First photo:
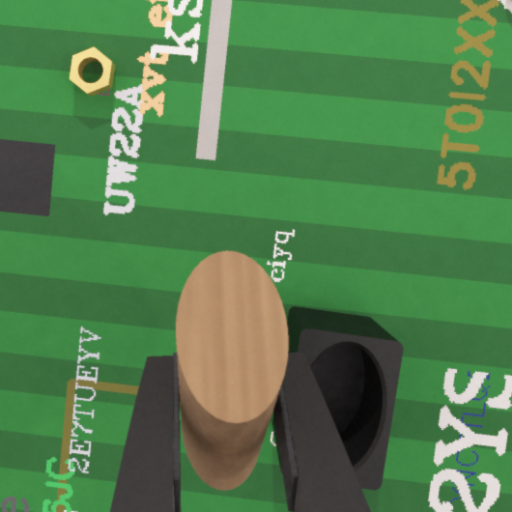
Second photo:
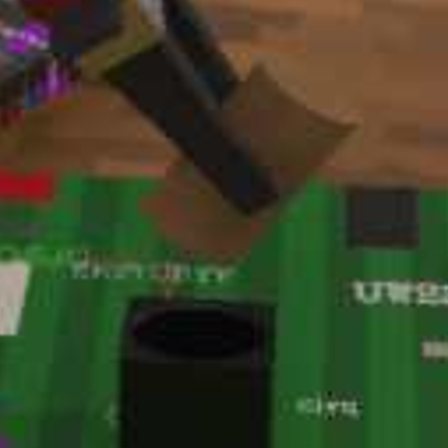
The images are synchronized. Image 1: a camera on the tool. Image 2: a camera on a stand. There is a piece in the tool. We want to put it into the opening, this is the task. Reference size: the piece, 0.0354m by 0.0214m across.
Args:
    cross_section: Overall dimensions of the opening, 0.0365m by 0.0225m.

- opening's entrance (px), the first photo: (341, 409)
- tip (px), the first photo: (221, 421)
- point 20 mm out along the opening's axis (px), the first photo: (353, 434)
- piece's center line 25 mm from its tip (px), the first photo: (225, 390)
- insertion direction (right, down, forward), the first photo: [0.07, -0.07, 0.99]
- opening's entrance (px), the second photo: (197, 330)
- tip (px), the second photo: (191, 231)
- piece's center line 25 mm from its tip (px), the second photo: (240, 172)
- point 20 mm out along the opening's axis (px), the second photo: (198, 272)
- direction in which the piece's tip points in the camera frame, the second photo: [-0.58, 0.74, 0.34]
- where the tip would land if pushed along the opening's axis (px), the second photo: (191, 259)
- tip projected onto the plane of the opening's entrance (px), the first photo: (222, 409)

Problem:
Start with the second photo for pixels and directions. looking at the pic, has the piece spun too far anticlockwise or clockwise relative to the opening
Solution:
anticlockwise

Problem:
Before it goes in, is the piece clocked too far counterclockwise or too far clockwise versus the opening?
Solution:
counterclockwise

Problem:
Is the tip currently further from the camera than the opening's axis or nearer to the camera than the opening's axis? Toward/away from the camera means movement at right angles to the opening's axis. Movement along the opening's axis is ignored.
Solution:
further

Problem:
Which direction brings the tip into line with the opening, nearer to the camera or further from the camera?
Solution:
nearer

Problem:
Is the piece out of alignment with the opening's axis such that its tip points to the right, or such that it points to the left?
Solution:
left

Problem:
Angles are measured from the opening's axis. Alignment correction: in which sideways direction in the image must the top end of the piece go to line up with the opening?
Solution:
Left

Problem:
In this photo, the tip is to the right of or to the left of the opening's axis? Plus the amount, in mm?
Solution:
2.2 mm left

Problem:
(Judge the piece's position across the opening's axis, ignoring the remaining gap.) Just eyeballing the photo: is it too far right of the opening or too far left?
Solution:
It's too far left.

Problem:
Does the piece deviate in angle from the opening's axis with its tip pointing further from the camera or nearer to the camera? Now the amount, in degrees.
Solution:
1° further

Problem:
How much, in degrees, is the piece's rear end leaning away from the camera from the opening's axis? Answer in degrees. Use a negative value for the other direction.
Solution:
-1

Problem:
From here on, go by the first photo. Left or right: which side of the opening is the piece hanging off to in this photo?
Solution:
left

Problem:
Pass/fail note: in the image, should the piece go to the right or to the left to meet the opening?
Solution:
To the right
